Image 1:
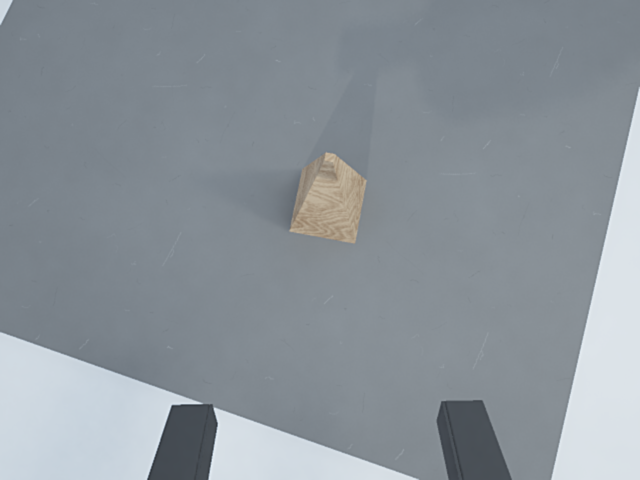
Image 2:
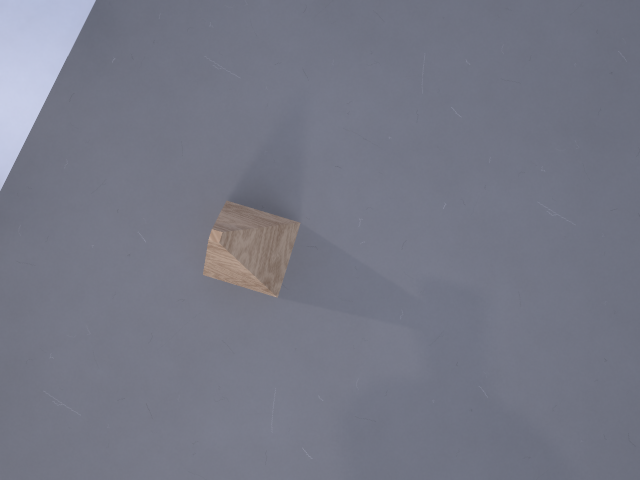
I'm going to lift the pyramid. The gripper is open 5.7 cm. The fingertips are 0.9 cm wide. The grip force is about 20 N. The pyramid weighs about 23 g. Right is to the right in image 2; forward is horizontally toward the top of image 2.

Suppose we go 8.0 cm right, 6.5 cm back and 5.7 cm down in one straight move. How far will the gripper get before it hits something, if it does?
All the way
